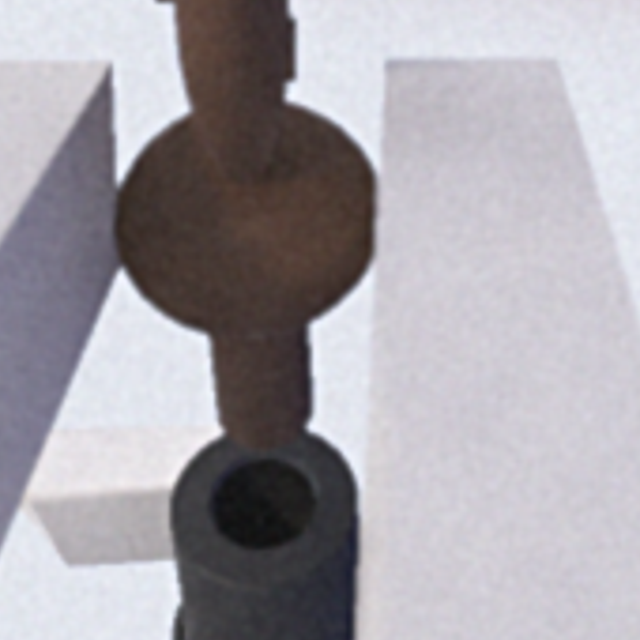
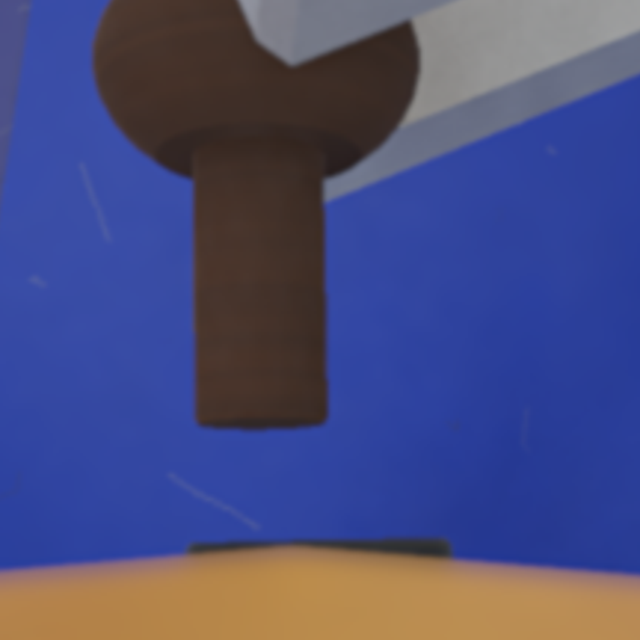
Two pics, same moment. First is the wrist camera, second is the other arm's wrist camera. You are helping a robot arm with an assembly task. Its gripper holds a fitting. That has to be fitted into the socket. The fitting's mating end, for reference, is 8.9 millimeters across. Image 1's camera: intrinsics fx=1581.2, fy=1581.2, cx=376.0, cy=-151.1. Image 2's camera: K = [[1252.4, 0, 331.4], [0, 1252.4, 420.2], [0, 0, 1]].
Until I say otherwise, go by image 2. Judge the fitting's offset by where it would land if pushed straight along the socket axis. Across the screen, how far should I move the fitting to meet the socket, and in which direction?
3.6 mm to the right
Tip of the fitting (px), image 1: (265,410)
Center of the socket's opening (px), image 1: (264,499)
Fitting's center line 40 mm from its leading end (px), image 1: (236,64)
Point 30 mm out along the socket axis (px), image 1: (243,264)
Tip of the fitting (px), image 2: (261,424)
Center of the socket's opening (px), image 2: (318,540)
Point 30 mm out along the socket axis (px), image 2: (311,94)
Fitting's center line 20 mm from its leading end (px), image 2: (258,128)
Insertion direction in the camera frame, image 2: [0.02, 0.99, -0.10]
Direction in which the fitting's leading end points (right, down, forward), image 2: [0.02, 0.99, -0.10]
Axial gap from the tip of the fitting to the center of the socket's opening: 7.7 mm
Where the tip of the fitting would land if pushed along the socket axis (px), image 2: (263,541)
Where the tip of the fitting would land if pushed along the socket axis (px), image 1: (270,465)
